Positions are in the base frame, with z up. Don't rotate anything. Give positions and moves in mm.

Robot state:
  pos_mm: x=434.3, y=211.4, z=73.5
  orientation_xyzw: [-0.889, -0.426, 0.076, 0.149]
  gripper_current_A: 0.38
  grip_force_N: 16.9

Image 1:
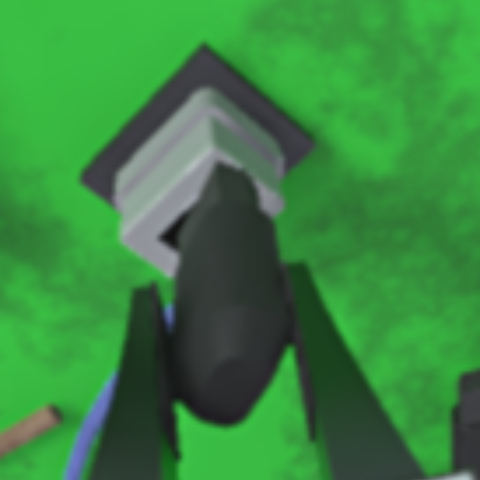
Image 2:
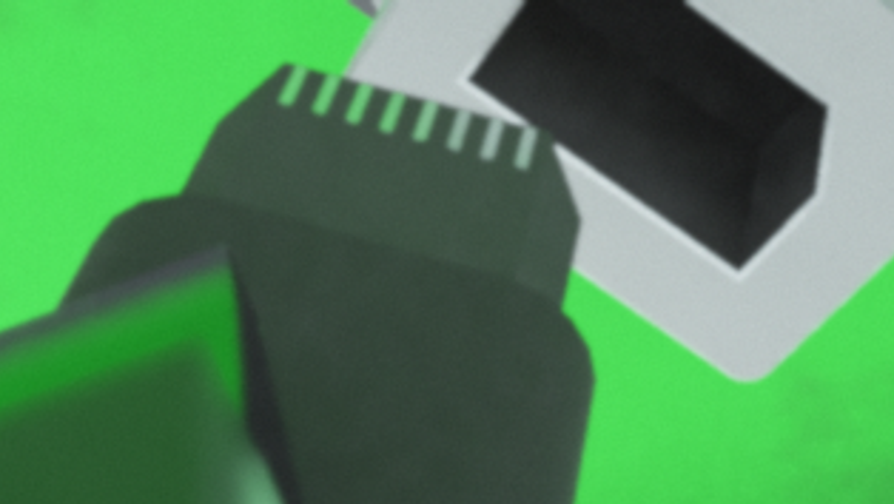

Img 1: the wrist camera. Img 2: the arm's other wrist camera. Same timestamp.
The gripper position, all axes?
x=434.3, y=211.4, z=73.5
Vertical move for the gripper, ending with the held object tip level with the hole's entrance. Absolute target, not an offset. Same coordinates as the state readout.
x=434.3, y=211.4, z=61.3
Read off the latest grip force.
16.9 N
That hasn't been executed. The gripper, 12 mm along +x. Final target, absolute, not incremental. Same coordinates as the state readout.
x=446.3, y=211.4, z=73.5
